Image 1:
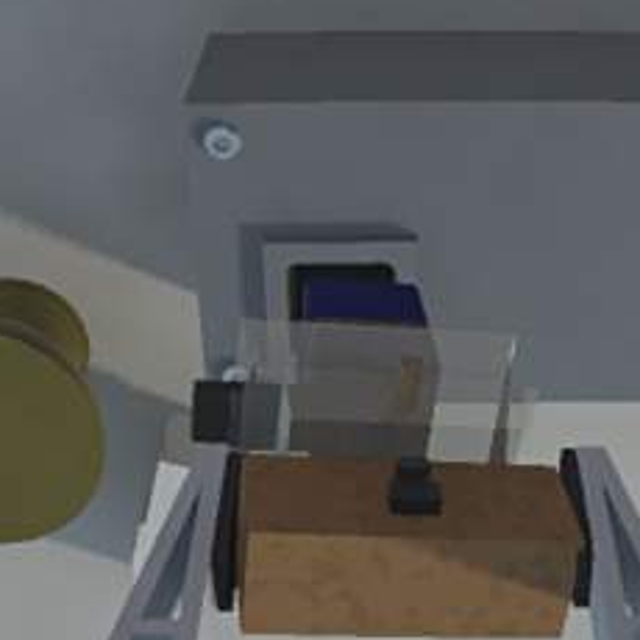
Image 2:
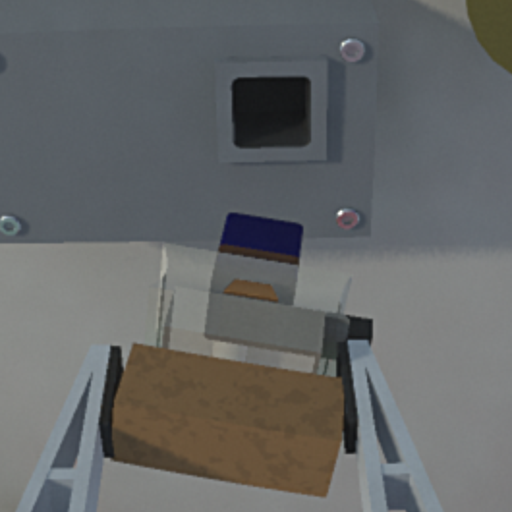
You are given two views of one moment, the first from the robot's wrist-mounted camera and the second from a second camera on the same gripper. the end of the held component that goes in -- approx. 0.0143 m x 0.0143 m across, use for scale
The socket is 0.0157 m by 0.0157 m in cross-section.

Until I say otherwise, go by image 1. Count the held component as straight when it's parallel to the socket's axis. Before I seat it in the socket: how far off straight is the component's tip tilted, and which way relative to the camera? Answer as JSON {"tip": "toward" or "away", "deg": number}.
{"tip": "away", "deg": 2}
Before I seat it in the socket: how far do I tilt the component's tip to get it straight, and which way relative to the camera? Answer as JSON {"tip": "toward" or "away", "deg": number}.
{"tip": "toward", "deg": 2}
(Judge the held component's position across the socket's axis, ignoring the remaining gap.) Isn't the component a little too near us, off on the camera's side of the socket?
Yes
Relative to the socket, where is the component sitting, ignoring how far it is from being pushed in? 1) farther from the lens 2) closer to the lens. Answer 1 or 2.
2
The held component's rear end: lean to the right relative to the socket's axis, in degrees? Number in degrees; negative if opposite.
7
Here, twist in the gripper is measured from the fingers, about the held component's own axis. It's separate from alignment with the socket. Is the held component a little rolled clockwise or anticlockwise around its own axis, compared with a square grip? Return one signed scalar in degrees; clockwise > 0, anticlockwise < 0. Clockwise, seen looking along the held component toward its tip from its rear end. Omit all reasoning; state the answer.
8
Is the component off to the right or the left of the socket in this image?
The right
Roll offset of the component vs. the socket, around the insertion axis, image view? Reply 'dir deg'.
cw 8
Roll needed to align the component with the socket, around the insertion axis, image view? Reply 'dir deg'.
ccw 8
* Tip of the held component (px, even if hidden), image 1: (355, 327)
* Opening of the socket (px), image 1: (341, 310)
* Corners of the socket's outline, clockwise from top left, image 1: (287, 264), (394, 263), (395, 355), (291, 356)
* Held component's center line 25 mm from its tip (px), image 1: (378, 433)
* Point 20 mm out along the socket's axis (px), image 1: (337, 381)
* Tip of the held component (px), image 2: (261, 247)
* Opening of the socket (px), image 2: (271, 112)
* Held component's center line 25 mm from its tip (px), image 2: (245, 331)
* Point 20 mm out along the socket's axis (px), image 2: (275, 158)
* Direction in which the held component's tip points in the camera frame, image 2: [0.14, -0.49, 0.86]
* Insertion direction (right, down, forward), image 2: [0.01, -0.48, 0.88]
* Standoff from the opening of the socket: 29.2 mm
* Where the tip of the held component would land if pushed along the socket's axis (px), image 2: (258, 172)
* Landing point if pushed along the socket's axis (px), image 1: (360, 227)
